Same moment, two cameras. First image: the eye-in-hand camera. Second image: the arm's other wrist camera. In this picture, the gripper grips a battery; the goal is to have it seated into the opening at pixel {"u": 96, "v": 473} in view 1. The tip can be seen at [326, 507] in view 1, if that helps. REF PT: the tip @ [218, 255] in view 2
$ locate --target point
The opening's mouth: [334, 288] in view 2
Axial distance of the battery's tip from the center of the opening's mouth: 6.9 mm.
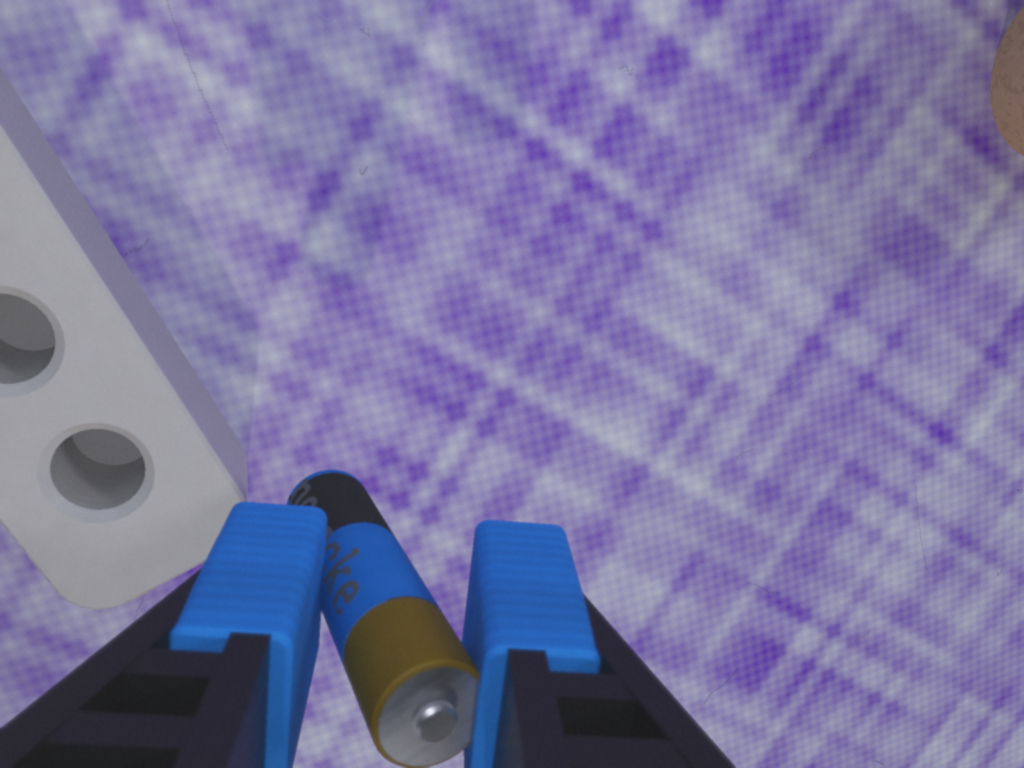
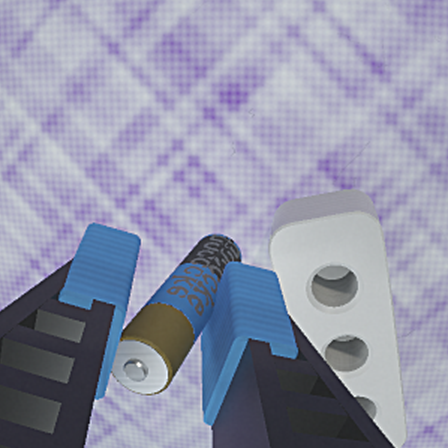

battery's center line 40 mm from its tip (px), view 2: [147, 353]
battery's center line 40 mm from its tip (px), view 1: [419, 689]

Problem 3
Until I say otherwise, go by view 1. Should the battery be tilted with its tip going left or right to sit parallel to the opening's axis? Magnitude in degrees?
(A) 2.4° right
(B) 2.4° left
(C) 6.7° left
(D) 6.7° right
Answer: D

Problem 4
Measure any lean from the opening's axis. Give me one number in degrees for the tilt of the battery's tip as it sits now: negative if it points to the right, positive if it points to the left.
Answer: +6.7°
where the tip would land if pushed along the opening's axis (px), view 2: [223, 243]
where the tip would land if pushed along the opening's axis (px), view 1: [322, 484]

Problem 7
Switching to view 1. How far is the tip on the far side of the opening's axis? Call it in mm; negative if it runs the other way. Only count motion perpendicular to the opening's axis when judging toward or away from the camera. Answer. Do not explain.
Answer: 0.4

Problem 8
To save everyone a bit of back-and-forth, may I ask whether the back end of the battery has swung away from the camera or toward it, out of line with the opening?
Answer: Toward

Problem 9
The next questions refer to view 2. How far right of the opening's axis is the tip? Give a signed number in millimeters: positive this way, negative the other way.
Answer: -26.5

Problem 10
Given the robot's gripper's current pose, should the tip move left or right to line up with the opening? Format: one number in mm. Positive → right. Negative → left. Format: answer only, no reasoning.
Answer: 26.5
